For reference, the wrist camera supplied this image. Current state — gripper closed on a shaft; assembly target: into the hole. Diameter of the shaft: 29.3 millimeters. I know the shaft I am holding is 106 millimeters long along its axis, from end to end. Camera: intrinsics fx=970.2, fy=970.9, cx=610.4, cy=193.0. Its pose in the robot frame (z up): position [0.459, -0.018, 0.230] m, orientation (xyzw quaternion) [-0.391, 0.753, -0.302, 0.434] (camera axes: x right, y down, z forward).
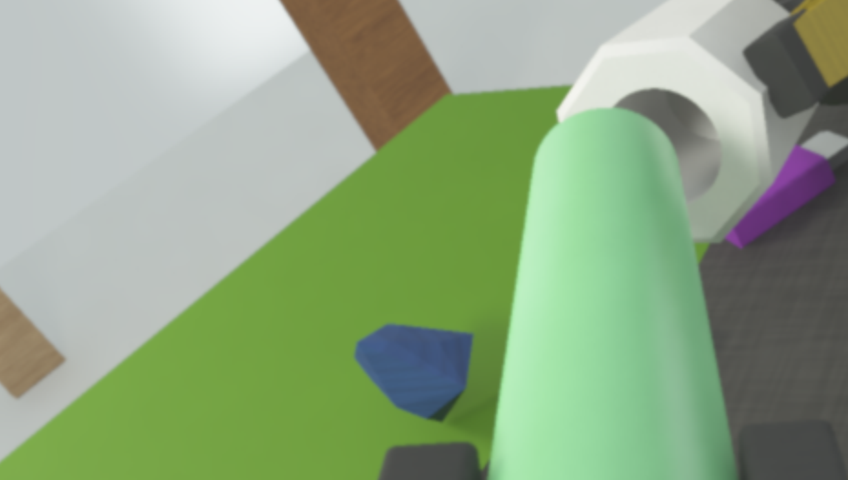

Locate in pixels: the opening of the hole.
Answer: (659, 149)
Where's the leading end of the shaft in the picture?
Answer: (606, 176)
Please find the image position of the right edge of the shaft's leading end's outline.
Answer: (679, 174)
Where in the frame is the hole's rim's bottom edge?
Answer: (658, 207)
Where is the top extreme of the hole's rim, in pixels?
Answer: (661, 88)
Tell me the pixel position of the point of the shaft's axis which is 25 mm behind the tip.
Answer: (607, 233)
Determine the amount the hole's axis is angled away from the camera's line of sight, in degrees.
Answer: 27 deg
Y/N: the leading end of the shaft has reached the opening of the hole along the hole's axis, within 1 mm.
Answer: No
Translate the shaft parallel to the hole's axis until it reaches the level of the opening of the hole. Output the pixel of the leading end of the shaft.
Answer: (657, 124)
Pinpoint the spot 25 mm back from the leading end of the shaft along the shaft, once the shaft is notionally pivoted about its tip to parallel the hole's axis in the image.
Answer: (556, 226)
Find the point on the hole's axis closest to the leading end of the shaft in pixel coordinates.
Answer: (609, 203)
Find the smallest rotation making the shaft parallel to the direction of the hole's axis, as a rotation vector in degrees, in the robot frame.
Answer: [2, 10, -19]
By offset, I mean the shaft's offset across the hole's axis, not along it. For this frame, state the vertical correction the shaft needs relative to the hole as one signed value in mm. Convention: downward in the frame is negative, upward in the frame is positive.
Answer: -6 mm
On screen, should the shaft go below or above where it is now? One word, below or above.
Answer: below
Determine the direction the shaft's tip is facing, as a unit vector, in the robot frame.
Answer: [0.95, -0.31, -0.05]
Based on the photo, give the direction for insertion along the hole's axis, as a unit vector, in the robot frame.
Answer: [0.77, -0.59, -0.23]
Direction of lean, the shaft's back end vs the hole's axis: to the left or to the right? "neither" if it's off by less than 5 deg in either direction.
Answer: Right
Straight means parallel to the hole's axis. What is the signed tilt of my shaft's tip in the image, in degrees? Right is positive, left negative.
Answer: -21°
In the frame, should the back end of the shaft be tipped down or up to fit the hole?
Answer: up
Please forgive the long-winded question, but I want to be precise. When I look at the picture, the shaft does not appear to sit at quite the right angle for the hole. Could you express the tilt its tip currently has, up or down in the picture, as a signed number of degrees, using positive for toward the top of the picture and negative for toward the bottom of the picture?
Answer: +2°
